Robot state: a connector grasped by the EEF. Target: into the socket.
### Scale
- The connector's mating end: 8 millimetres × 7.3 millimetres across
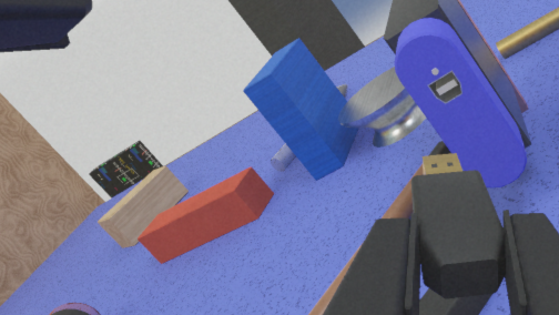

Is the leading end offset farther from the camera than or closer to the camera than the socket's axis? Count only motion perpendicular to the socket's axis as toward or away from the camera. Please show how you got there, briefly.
Leading end at [440, 168], socket at [446, 88]
Gap along the axis ≈ 46.3 mm
Pushed straight in, it lands at [437, 91]
Its miss has a component of 2.7 px farther from the camera
Scale that way ≈ 3.03 px/mm
Offset = 2.7 / 3.03 = 0.9 mm
=> Farther

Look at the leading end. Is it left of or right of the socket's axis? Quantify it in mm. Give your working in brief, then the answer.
Leading end at [440, 168], socket at [446, 88]
Gap along the axis ≈ 46.3 mm
Pushed straight in, it lands at [437, 91]
Its miss has a component of 9.3 px left
Scale that way ≈ 3.28 px/mm
Offset = 9.3 / 3.28 = 2.8 mm
=> 2.8 mm left

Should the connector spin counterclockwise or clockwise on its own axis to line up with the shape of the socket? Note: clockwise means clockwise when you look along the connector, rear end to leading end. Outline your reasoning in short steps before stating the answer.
Across its leading end, its midline runs from [422, 170] to [456, 167]
Matched to the socket, that would run from [425, 177] to [454, 159]
So it's rolled about 30° clockwise
=> Counterclockwise

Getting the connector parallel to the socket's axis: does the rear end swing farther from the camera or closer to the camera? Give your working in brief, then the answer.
If it were straight, the connector would be seen about 30° from end-on
It's seen about 27° from end-on
Its rear end leans 30 - 27 = 3° closer to the camera, so its leading end points farther from the camera
=> Farther

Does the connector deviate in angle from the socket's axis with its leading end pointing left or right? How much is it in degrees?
6 deg left

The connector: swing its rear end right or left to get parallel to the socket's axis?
Left
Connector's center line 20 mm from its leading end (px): [451, 212]
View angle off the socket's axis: 23 deg
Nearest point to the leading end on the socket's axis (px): [451, 164]
